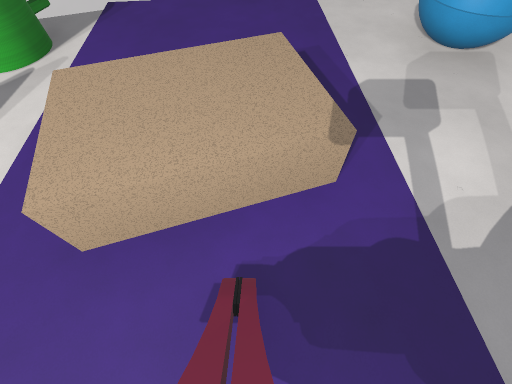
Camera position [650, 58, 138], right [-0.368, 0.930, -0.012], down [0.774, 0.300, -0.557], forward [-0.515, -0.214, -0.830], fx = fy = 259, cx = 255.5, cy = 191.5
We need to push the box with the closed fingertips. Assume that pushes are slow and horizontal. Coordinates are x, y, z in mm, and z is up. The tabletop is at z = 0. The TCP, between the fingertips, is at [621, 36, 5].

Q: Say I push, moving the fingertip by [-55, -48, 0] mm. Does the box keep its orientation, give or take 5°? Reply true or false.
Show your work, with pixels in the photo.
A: The push goes from [239, 283] to [206, 174].
In the photo, it goes mostly up.
The center of mass is at [195, 126]. Projected to the push's height, it's at [200, 144].
The push's line passes through the center of mass.
Pushing up, through the center of mass, slides it with almost no turn.
Answer: true
